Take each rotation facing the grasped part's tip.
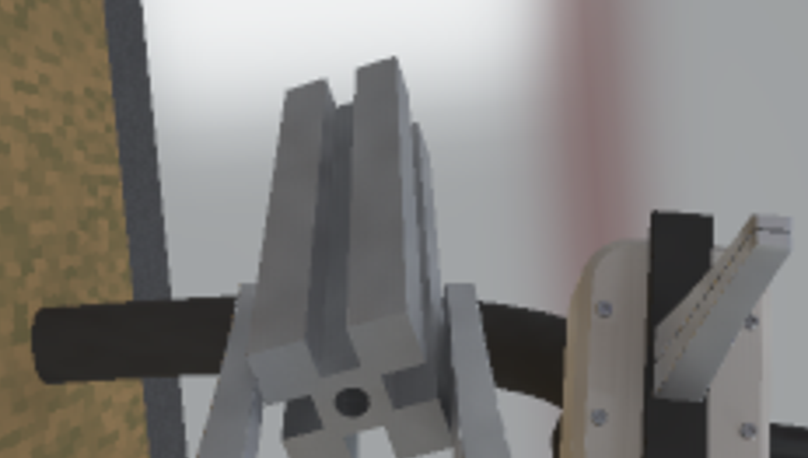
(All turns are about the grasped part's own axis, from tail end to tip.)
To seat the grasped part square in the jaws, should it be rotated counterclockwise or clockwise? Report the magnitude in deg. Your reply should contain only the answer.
Counterclockwise, 18°
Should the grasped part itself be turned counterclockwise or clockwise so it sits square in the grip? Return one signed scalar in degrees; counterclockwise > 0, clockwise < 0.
18
